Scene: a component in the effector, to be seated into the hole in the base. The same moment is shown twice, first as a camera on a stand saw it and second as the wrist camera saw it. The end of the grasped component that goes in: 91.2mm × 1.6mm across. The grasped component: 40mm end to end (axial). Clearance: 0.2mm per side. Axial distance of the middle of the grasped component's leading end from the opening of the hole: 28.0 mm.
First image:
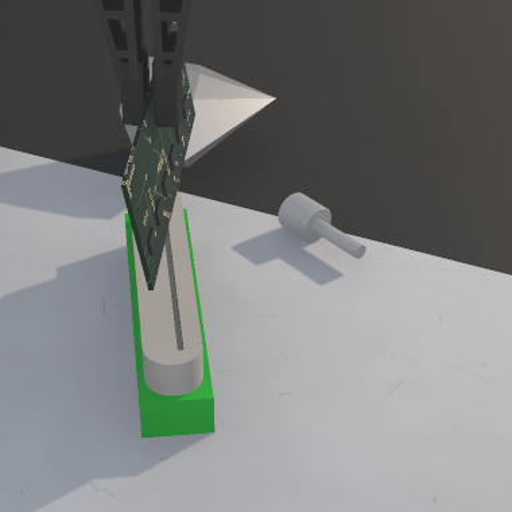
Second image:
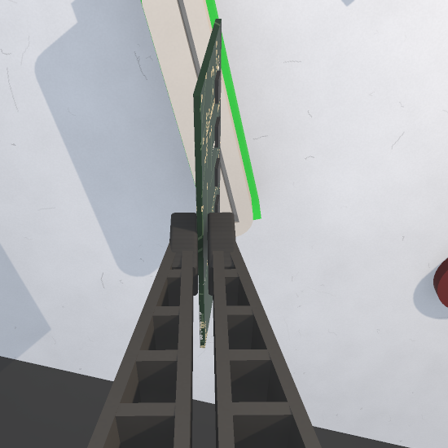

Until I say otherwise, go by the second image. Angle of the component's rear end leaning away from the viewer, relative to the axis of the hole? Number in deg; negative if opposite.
6

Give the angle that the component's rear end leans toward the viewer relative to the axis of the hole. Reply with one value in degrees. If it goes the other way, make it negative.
-6

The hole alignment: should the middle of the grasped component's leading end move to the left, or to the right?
left

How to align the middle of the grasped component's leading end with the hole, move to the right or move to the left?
left

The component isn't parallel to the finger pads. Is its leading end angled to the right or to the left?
right

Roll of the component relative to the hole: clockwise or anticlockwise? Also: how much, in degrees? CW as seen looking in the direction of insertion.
13 degrees clockwise

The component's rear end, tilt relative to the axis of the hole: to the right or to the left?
left

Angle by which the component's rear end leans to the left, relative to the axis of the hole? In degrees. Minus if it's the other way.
7

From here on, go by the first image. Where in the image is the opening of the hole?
(170, 266)

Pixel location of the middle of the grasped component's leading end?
(173, 196)

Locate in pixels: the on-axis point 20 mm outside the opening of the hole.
(168, 217)

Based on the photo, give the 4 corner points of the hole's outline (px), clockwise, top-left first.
(159, 198), (165, 198), (183, 346), (177, 346)

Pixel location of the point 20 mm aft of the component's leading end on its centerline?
(162, 146)

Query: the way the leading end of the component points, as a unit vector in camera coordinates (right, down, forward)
[0.21, 0.70, 0.68]

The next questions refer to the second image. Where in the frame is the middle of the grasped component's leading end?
(217, 159)

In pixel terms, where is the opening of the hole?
(211, 121)

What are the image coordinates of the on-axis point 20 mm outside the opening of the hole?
(211, 147)

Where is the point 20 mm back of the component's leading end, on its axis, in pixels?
(209, 199)

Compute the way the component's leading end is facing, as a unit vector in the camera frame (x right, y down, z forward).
[0.13, -0.68, 0.72]

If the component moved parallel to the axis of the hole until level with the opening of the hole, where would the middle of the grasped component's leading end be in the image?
(217, 121)

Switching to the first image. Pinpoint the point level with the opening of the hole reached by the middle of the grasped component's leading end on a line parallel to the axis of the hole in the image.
(176, 266)
